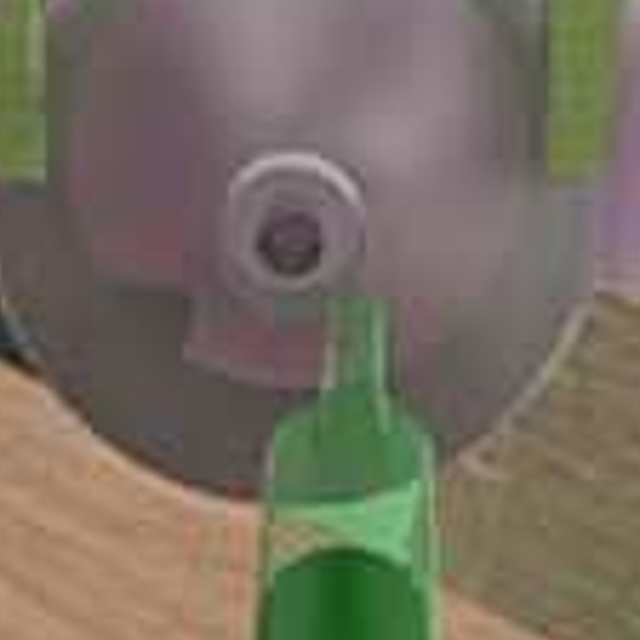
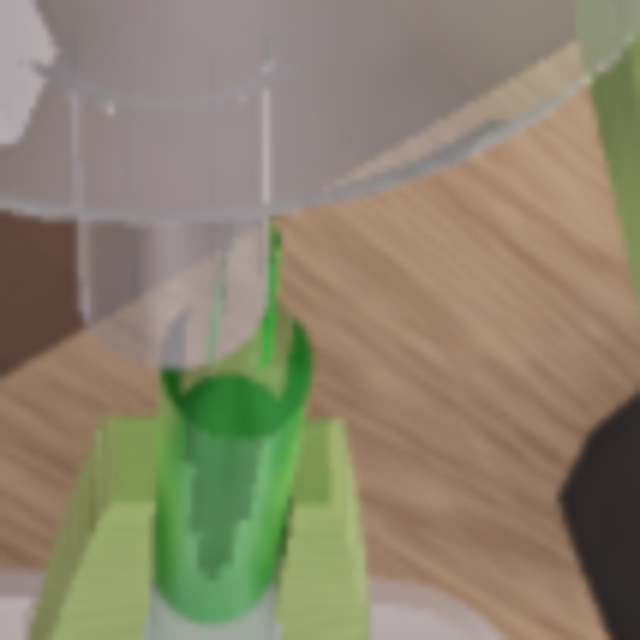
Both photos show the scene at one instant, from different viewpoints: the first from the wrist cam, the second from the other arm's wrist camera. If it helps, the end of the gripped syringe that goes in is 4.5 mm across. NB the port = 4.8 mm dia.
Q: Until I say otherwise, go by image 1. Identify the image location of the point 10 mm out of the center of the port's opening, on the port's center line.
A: (288, 258)
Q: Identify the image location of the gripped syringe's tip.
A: (356, 311)
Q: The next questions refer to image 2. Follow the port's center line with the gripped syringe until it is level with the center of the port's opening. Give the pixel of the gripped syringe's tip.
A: (252, 231)
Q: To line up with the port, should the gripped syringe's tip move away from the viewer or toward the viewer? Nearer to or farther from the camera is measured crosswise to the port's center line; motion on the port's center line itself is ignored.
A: Toward
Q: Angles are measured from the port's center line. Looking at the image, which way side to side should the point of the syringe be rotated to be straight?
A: Left
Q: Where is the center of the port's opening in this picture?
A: (173, 293)
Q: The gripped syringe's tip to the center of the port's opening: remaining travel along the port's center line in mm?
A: 0.7 mm
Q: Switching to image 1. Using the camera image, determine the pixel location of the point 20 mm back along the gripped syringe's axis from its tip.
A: (351, 452)
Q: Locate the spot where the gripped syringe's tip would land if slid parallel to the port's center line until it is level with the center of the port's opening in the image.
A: (356, 310)
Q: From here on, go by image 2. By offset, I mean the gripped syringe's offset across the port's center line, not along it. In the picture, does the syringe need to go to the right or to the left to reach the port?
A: It needs to go to the left.
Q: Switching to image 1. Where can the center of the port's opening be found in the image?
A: (290, 244)
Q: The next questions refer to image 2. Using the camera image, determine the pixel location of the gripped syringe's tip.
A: (252, 239)
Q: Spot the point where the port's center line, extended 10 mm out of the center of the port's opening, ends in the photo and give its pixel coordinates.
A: (175, 402)
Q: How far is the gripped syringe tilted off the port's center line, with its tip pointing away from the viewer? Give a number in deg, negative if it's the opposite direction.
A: -20
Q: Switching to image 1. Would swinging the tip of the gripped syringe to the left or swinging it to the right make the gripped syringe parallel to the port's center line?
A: Left
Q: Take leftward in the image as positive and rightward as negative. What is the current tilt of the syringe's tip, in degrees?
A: -2°
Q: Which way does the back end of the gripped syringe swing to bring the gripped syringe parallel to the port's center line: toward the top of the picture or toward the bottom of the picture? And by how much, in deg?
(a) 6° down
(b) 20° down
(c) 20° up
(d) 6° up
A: c
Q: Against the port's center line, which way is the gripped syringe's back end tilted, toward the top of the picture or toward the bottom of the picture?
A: Down
